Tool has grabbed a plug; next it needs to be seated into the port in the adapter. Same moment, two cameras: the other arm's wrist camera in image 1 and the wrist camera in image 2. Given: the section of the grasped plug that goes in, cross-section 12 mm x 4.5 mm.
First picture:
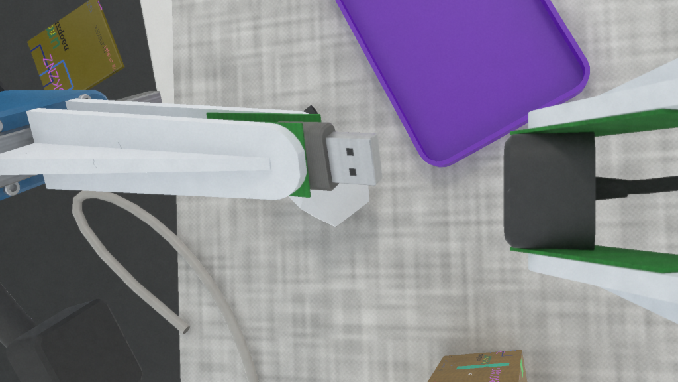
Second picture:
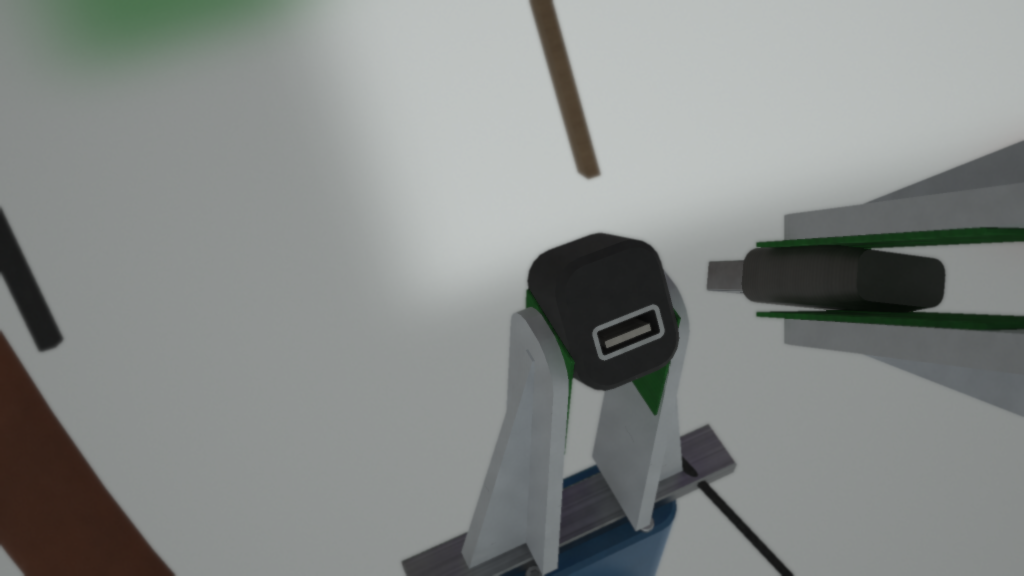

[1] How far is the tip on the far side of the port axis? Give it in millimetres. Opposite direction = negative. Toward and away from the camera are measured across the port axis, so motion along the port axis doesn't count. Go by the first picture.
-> 12.7
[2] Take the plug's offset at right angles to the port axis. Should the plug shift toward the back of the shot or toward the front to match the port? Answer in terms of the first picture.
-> Toward the front
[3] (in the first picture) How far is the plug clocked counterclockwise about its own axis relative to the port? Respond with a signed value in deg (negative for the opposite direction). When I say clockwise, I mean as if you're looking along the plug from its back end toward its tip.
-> -25.4
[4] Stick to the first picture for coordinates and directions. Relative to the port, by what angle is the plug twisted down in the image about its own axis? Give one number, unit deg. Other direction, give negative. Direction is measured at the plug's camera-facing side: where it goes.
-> 25.4
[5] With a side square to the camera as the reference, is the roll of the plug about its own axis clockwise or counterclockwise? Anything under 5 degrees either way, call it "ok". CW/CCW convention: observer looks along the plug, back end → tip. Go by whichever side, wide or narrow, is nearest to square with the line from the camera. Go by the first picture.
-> Clockwise
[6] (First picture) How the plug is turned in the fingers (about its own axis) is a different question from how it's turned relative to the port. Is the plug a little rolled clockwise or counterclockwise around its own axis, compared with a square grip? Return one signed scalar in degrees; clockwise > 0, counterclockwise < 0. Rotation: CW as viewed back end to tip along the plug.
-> 5.7
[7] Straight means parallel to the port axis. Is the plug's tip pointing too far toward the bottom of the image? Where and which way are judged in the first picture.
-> Yes
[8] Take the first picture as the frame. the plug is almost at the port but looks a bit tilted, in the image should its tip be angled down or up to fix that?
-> its tip should be angled up.
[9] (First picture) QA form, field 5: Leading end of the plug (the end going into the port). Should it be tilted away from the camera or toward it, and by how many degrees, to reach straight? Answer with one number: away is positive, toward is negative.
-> 6.9°
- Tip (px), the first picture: (376, 159)
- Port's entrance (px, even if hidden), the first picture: (507, 188)
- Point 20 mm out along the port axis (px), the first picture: (410, 188)
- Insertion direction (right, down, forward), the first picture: [0.94, 0.00, -0.34]
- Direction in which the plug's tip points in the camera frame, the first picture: [0.89, 0.07, -0.45]
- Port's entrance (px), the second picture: (628, 332)
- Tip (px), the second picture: (739, 279)
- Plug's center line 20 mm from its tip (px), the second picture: (828, 279)
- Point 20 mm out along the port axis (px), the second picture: (683, 354)
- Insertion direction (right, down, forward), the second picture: [-0.33, -0.14, 0.93]
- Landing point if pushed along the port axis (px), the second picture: (645, 257)
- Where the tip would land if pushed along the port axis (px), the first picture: (511, 157)
